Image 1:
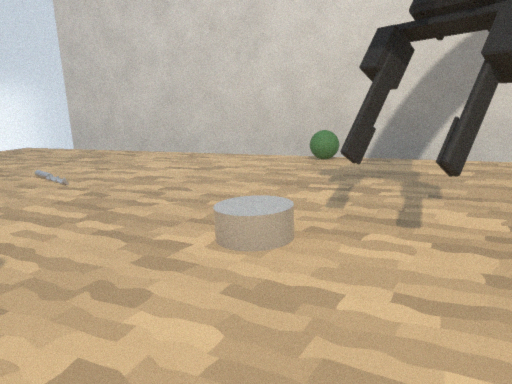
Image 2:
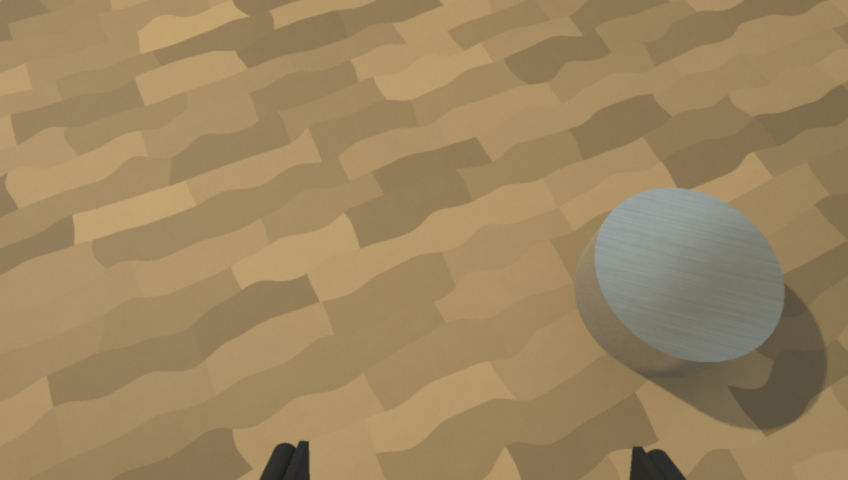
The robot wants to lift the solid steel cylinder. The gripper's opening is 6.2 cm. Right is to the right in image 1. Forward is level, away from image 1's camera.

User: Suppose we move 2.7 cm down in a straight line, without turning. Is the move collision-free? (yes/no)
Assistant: yes
